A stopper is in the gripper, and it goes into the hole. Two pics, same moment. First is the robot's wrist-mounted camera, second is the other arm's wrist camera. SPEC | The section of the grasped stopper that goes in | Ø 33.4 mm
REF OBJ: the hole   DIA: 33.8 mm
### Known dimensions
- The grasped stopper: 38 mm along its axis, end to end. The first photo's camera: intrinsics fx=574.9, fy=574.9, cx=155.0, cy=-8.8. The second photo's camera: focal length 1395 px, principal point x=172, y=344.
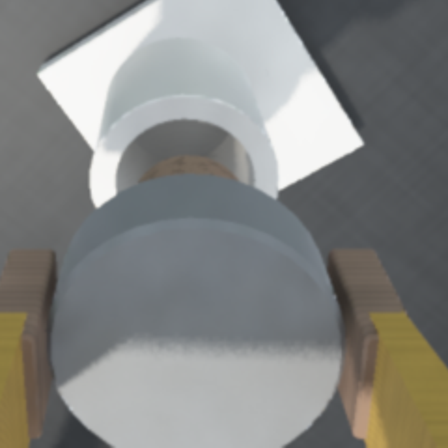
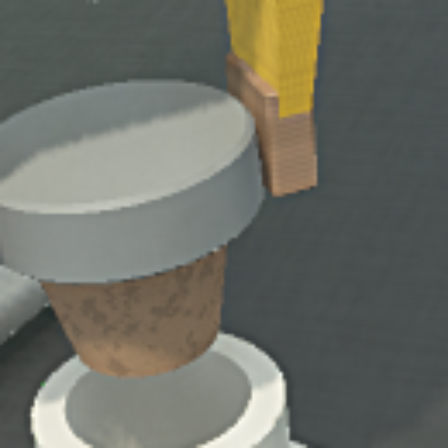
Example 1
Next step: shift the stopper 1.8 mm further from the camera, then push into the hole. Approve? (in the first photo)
Yes. It's already straight, so go ahead.
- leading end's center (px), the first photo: x=189, y=208
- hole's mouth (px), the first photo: x=184, y=182
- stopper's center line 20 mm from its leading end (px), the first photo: x=191, y=272
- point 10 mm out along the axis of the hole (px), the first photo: x=186, y=208
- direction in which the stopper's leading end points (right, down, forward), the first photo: [0.03, -0.23, 0.97]
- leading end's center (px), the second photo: x=147, y=335
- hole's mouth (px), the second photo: x=157, y=398
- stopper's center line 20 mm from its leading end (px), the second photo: x=127, y=236
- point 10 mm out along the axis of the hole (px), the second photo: x=150, y=352
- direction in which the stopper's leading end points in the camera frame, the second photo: [0.15, 0.83, 0.54]
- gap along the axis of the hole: 12.3 mm
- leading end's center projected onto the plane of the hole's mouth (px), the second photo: x=156, y=392
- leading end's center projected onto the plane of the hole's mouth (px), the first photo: x=186, y=176

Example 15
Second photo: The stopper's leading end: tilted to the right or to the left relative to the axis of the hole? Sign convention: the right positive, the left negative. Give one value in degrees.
1.9

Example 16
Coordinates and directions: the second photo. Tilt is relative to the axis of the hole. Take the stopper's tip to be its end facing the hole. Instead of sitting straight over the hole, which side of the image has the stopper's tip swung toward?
Right
